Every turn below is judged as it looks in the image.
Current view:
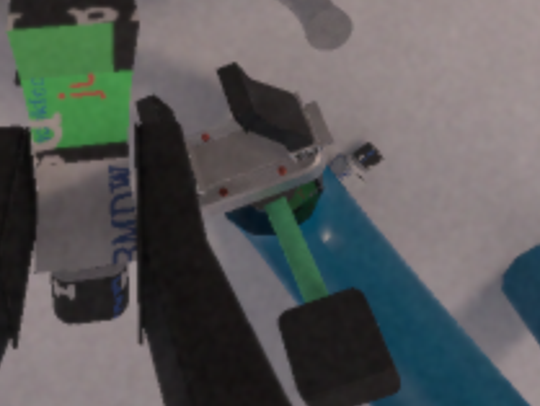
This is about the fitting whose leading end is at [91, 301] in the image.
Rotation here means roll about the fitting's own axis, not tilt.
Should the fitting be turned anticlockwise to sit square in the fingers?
No
